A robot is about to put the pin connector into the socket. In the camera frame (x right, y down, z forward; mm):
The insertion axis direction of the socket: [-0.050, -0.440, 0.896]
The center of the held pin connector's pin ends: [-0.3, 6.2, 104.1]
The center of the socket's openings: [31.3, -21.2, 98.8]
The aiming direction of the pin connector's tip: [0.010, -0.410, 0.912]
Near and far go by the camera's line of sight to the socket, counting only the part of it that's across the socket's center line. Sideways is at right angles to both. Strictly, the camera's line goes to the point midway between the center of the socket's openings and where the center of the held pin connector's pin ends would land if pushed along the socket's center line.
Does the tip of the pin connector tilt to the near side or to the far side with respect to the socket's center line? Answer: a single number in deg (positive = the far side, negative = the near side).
3
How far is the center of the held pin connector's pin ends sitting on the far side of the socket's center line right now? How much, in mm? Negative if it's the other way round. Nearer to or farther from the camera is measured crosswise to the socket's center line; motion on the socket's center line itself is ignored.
8.8
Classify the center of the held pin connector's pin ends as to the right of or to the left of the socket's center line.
Left
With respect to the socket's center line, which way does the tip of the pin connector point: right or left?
Right
